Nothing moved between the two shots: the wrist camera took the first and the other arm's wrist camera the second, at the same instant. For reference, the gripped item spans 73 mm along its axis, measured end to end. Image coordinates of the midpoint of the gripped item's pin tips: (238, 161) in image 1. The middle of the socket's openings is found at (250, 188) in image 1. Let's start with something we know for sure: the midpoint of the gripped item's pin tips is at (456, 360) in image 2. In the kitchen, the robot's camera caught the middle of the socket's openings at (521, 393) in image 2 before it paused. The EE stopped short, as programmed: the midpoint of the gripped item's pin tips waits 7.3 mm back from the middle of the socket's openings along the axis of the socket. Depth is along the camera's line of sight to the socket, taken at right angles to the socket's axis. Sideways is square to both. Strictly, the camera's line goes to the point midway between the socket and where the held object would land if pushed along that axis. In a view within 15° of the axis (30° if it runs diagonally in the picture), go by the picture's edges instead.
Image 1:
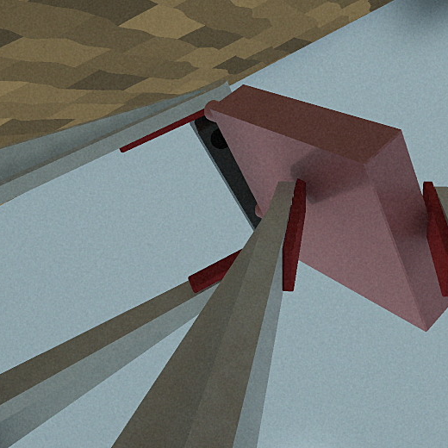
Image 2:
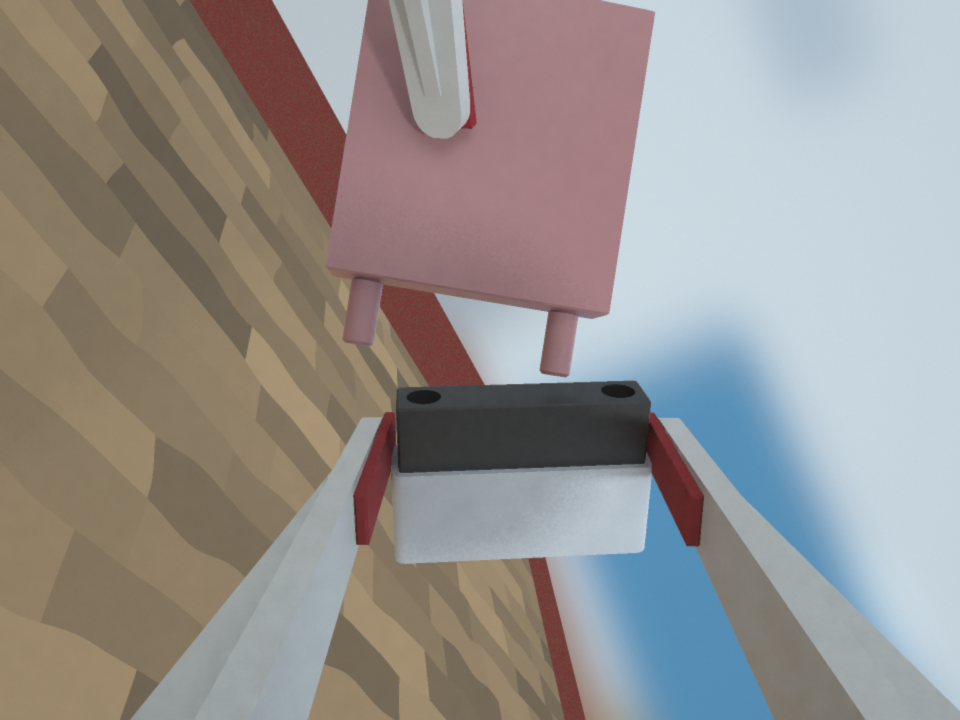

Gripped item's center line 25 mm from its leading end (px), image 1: (287, 182)
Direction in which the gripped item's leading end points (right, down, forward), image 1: [-0.66, -0.23, 0.71]
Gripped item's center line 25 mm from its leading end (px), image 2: (476, 235)
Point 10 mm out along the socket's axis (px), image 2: (523, 347)
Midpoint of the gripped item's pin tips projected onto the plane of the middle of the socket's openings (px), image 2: (457, 393)
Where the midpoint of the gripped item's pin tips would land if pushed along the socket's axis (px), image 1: (234, 154)
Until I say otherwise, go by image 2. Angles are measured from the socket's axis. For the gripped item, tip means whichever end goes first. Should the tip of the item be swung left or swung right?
It should be swung right.
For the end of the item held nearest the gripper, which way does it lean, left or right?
right
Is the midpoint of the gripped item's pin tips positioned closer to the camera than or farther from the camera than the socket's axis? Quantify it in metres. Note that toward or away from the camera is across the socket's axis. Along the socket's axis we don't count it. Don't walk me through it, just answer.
0.0003 m closer
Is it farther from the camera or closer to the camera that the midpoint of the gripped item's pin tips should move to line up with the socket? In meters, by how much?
0.0003 m farther
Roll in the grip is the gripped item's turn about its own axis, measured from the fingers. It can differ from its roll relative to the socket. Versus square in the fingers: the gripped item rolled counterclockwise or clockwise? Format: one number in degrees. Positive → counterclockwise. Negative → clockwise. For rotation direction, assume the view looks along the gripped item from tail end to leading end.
27
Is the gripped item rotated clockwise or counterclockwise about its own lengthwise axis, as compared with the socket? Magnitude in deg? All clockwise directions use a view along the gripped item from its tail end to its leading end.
1° clockwise
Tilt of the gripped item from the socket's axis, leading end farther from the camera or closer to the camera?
Closer
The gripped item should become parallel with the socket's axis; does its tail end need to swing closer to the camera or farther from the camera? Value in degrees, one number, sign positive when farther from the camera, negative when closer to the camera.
-23
